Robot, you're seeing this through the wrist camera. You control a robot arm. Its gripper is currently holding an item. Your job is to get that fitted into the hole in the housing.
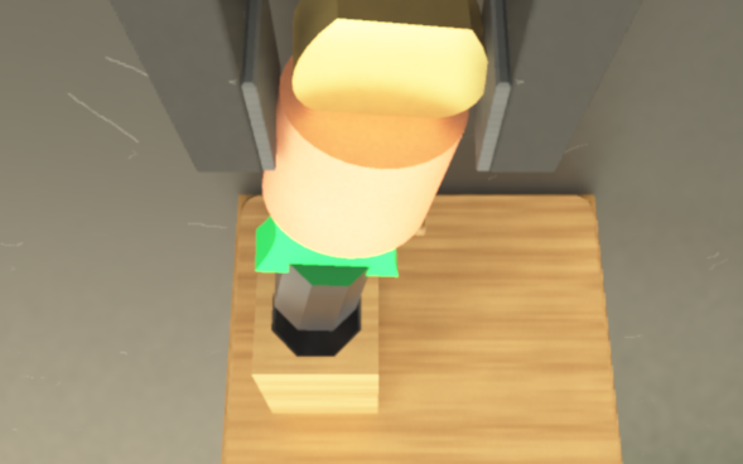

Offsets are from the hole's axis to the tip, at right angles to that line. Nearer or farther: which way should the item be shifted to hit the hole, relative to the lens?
Nearer
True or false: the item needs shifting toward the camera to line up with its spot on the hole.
True
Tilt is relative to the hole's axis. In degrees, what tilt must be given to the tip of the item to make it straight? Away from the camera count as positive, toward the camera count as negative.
+7°
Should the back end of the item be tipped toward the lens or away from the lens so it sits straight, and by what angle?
Toward the lens, 7°
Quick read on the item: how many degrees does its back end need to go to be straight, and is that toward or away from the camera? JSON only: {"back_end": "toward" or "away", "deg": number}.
{"back_end": "toward", "deg": 7}
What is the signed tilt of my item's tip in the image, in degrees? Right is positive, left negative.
-12°
